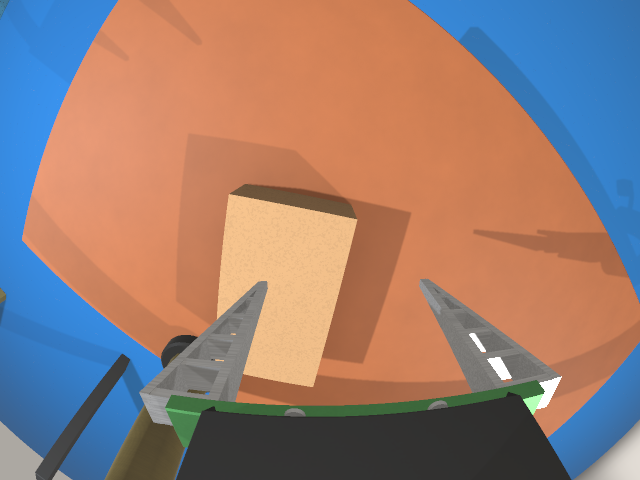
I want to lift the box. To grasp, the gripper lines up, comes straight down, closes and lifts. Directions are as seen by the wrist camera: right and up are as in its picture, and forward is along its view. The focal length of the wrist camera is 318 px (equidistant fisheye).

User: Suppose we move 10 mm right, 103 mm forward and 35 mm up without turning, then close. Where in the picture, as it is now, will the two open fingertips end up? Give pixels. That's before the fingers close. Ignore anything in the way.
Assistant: (300, 224) and (393, 223)

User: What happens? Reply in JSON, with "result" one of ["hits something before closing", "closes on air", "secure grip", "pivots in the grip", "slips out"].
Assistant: {"result": "closes on air"}

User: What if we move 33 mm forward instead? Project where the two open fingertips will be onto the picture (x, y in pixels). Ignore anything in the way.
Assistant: (276, 277) and (403, 275)

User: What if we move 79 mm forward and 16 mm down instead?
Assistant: (285, 291) and (386, 290)

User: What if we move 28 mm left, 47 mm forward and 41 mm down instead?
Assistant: (239, 335) and (354, 336)

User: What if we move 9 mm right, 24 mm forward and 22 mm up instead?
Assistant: (289, 240) and (421, 239)

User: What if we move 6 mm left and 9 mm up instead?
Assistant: (255, 266) and (408, 265)

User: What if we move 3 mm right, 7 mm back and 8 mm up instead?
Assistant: (271, 269) and (430, 267)

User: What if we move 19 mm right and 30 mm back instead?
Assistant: (303, 295) and (481, 289)

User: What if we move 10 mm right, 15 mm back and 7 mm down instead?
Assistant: (283, 304) and (447, 299)
